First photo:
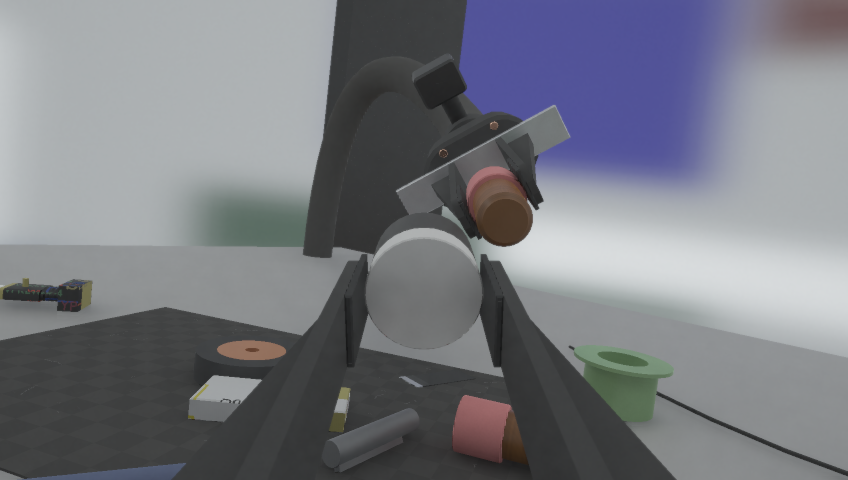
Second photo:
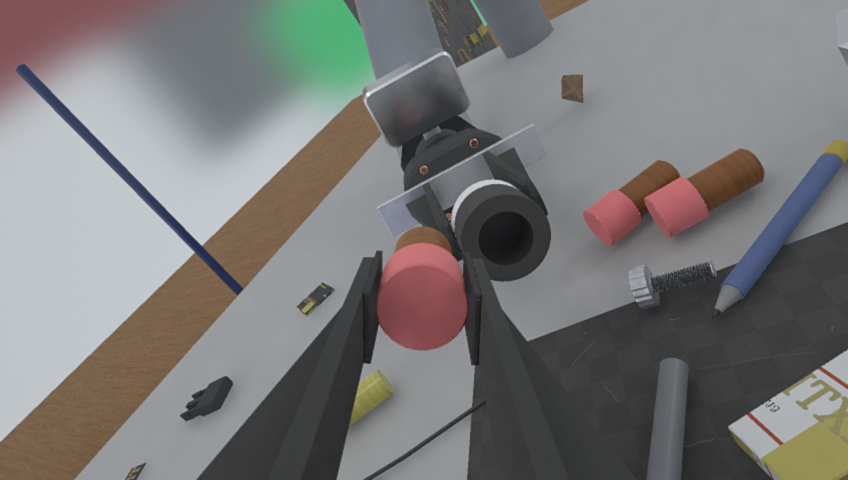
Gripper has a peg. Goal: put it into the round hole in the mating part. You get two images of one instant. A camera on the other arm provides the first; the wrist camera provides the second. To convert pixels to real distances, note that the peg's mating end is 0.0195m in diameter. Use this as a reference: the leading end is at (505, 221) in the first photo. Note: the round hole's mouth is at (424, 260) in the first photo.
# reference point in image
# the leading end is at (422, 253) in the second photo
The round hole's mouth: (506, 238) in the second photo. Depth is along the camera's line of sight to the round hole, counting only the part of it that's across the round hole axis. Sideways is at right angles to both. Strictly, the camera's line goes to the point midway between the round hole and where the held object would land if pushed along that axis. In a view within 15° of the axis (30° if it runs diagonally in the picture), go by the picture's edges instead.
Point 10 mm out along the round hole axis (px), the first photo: (424, 252)
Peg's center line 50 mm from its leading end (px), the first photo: (493, 193)
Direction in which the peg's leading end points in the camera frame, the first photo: [-0.04, 0.27, -0.96]
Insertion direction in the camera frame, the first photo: [0.00, 0.25, -0.97]
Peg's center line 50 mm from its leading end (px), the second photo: (422, 306)
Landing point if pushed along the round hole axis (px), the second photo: (421, 246)
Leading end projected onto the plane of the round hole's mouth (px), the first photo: (508, 226)

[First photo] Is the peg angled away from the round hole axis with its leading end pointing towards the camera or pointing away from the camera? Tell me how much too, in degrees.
Away, 0.6°

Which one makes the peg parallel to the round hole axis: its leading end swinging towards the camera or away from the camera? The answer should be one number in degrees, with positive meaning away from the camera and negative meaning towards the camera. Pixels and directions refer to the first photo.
-0.6

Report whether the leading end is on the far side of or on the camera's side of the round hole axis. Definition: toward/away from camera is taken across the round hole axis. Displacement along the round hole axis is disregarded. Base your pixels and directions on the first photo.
Camera's side

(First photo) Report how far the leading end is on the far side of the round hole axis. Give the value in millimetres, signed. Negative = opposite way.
-3

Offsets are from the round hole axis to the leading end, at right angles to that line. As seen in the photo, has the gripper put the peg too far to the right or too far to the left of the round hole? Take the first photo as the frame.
It has put it too far to the right.

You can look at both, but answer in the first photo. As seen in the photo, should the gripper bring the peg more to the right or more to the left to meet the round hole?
It should bring it more to the left.

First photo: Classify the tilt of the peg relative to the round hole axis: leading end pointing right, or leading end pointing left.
Left

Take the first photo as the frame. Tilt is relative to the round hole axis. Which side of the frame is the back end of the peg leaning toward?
Right
